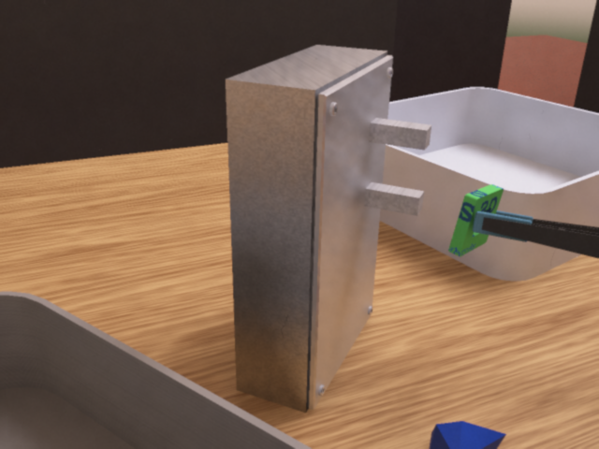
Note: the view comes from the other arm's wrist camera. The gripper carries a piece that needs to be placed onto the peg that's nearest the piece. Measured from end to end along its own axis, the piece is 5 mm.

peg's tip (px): (420, 203)
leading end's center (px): (470, 217)
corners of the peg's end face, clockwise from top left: (424, 191), (422, 208), (417, 216), (419, 198)
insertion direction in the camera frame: [-0.91, -0.19, 0.36]
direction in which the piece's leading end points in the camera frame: [-0.74, -0.39, 0.55]
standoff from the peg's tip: 18.2 mm
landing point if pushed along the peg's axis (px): (423, 208)
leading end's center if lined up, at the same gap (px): (469, 212)

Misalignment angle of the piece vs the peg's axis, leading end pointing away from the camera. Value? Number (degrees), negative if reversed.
+14

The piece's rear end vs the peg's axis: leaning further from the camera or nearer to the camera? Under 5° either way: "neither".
nearer

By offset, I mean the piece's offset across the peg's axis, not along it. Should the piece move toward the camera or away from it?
toward

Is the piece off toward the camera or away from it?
away

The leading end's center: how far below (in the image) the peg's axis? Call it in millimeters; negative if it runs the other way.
+1.7

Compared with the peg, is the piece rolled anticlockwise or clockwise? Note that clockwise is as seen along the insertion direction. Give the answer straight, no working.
clockwise

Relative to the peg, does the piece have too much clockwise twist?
Yes.

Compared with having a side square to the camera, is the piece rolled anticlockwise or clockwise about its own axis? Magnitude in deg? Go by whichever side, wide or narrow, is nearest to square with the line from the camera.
anticlockwise, 21°

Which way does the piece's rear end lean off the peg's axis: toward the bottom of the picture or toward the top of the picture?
down

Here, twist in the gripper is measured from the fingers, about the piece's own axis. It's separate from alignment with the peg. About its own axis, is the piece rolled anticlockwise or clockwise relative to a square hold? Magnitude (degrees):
anticlockwise, 16°
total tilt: 19°
